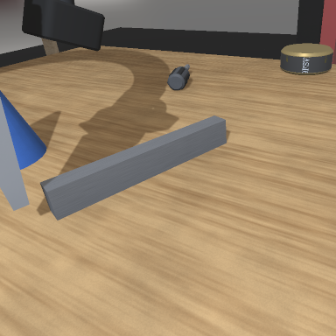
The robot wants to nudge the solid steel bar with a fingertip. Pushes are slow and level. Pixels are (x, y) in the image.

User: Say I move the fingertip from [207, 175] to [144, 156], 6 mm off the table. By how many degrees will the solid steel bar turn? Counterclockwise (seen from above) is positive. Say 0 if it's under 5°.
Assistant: 22
